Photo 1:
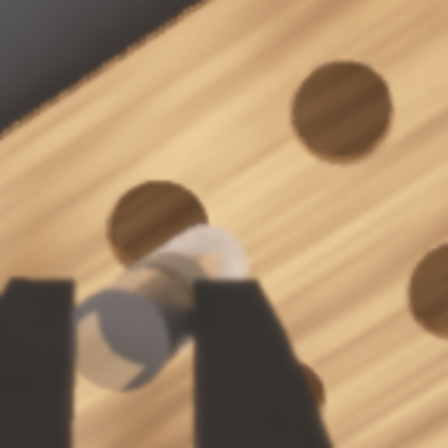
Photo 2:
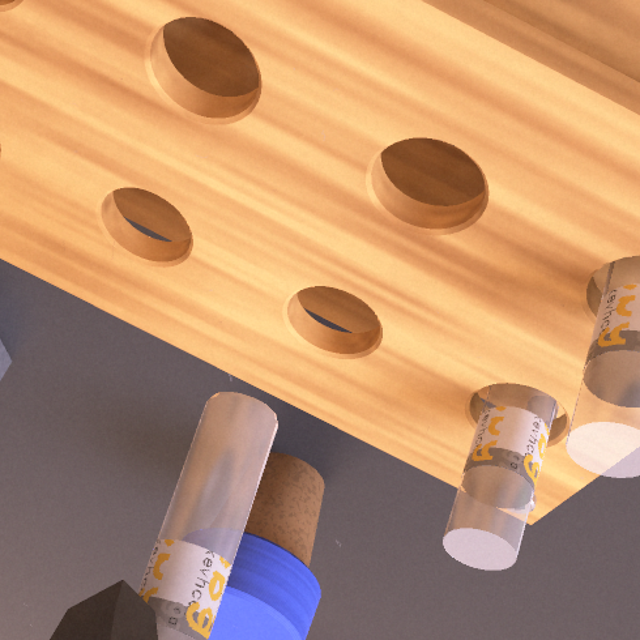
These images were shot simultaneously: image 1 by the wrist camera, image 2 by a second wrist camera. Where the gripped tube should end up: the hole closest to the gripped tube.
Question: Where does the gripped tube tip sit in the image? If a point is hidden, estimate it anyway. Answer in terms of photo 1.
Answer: [208, 263]

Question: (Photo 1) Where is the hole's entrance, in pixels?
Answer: [159, 229]

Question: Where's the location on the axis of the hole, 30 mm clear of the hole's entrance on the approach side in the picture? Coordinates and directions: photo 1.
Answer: [141, 289]

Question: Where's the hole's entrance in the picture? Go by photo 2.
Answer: [332, 323]

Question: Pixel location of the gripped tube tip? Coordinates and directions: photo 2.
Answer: [243, 409]

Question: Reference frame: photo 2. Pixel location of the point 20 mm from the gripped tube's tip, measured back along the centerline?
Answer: [196, 547]

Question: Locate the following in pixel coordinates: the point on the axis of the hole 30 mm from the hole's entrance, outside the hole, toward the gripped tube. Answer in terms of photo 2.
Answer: [263, 489]

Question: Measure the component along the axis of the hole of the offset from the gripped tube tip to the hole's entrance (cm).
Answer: 2.2

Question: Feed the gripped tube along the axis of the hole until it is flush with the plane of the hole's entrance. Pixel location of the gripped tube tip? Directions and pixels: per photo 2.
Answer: [297, 289]

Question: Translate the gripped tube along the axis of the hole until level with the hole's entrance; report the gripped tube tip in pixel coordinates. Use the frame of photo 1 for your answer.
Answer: [214, 222]

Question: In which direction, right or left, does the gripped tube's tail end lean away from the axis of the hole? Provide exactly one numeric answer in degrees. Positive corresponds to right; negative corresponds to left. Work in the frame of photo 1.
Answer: -9.7

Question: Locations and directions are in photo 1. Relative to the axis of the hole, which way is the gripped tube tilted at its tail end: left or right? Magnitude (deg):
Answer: 9.7° left

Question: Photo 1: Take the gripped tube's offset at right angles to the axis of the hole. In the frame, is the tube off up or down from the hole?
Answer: up

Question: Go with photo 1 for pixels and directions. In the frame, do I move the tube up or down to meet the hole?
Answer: down

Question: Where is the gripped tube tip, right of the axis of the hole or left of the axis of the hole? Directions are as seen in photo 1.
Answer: right

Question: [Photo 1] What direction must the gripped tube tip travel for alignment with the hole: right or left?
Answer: left

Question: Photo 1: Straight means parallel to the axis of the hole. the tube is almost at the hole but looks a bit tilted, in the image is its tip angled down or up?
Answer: its tip is angled down.

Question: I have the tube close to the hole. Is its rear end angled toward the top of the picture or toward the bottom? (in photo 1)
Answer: Top
